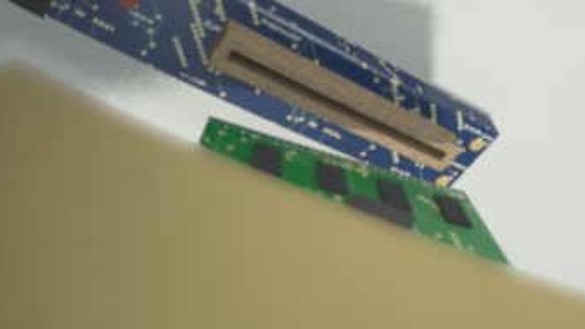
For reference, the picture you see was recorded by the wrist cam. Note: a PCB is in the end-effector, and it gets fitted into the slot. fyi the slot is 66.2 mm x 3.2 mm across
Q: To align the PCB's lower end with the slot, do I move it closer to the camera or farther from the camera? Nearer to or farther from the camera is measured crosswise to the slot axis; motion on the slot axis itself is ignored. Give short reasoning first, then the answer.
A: Leading end at (340, 158), slot at (346, 112)
Gap along the axis ≈ 12.1 mm
Pushed straight in, it lands at (333, 127)
Its miss has a component of 11.7 px farther from the camera
Scale that way ≈ 3.15 px/mm
Offset = 11.7 / 3.15 = 3.7 mm
Answer: closer
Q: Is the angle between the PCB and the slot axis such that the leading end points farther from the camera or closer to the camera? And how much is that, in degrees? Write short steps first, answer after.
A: Leading end at (340, 158)
20 mm back along its center line: (347, 194)
If it were straight, that would be at (354, 220)
The difference has a component of 22.5 px closer to the camera
At about 3.29 px/mm, that's 22.5 / 3.29 = 6.8 mm
Its back end leans asin(6.8 / 20) = 20° that way, so its leading end points farther from the camera
Answer: farther, 20°
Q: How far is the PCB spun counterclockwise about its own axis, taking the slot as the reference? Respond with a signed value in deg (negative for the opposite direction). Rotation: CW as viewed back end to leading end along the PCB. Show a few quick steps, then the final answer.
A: Across its leading end, its midline runs from (213, 119) to (458, 192)
Matched to the slot, that would run from (225, 92) to (445, 216)
So it's rolled about 13° counterclockwise
Answer: 13
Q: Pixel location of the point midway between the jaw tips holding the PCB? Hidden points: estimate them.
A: (367, 248)
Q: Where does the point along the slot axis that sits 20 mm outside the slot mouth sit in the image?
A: (360, 165)
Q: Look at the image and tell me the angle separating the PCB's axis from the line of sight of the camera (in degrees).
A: 22°
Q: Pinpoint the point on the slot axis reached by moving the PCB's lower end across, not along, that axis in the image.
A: (354, 143)
